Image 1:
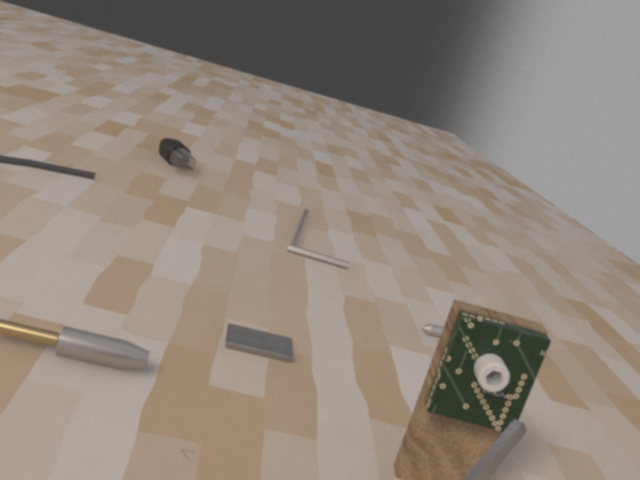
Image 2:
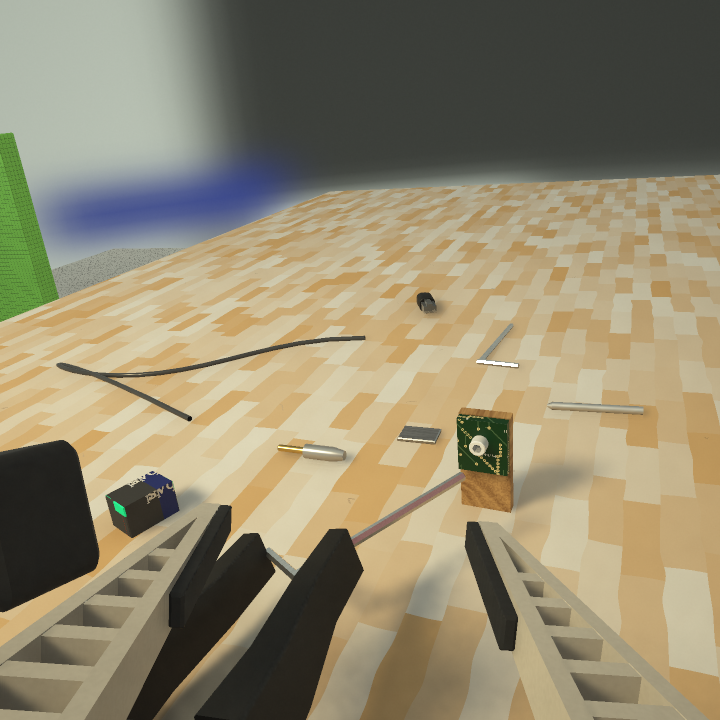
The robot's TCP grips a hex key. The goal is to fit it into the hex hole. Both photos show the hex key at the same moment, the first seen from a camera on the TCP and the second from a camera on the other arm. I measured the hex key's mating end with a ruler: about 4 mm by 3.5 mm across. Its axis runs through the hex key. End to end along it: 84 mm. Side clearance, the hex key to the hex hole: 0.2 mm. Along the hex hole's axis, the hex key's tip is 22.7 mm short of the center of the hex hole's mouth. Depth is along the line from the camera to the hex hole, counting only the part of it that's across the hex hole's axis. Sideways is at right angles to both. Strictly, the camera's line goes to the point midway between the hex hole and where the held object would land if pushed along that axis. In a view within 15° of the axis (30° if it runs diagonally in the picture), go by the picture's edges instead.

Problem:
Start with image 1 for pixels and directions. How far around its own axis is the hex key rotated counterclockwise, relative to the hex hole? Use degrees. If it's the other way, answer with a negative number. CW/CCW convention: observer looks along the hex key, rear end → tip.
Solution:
16

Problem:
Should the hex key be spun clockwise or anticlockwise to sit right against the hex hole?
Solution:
clockwise

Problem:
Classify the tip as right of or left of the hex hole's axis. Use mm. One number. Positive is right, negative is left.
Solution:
-0.1

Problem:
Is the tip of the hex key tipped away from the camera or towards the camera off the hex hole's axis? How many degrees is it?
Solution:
away, 19 degrees

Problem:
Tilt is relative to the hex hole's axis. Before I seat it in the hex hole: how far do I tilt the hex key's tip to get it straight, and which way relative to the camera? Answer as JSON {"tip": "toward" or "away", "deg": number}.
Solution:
{"tip": "toward", "deg": 19}

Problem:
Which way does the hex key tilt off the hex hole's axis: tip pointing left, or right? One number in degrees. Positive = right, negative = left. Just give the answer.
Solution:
28

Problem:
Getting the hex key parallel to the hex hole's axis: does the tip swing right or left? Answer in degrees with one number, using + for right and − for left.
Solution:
-28
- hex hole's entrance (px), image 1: (494, 378)
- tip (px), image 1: (518, 427)
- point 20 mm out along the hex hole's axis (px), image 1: (515, 420)
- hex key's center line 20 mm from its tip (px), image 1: (483, 469)
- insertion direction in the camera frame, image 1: [0.00, -0.28, 0.96]
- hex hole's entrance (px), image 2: (476, 448)
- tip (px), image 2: (463, 475)
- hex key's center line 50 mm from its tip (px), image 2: (366, 533)
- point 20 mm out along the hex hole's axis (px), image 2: (464, 472)
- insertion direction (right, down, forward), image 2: [0.42, -0.38, 0.83]
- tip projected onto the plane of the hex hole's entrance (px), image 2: (476, 449)
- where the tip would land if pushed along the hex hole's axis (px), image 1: (494, 378)
